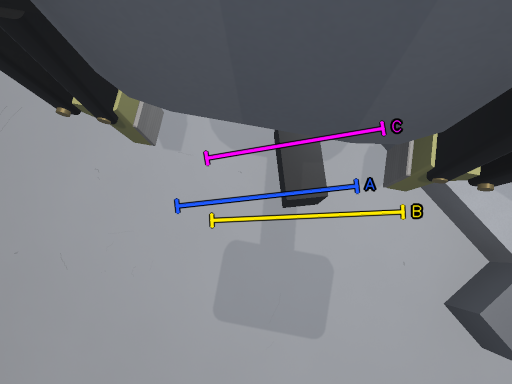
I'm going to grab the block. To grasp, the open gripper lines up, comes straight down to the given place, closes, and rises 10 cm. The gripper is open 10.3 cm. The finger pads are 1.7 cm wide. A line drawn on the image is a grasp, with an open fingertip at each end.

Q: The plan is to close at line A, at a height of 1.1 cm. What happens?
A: It's held firmly, and lifts cleanly.
